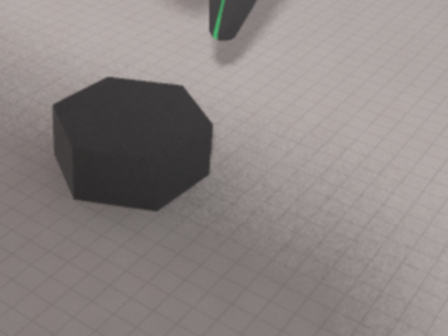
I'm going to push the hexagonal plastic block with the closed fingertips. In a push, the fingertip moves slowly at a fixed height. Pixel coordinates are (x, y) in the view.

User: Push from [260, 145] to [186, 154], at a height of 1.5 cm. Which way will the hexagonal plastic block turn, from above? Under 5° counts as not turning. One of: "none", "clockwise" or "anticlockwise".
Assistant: clockwise
